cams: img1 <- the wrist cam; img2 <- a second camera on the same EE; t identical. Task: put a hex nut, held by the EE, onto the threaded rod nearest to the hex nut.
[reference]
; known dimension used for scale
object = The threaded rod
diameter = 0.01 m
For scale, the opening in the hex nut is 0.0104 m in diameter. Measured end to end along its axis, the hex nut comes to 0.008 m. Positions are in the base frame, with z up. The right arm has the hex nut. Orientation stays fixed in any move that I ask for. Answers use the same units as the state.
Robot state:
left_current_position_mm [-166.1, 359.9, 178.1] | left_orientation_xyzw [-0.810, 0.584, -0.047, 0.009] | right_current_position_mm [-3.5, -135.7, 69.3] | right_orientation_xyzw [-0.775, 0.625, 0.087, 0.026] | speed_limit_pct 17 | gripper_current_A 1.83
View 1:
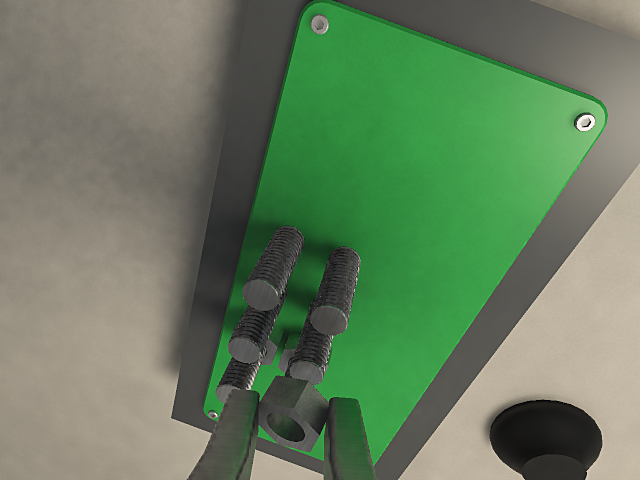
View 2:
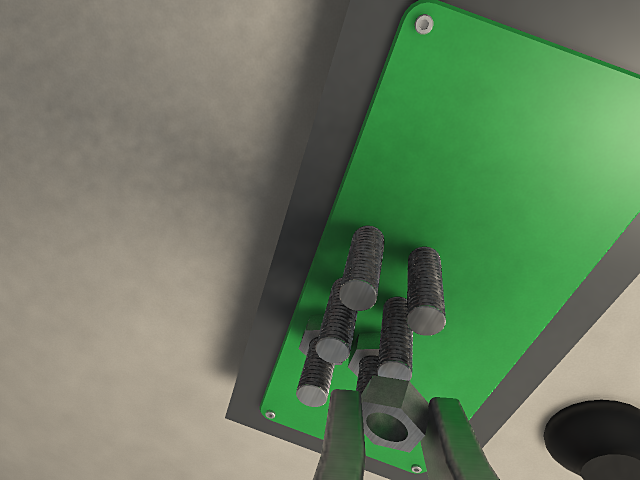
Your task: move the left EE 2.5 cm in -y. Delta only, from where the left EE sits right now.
[0.0, -25.0, 0.0]
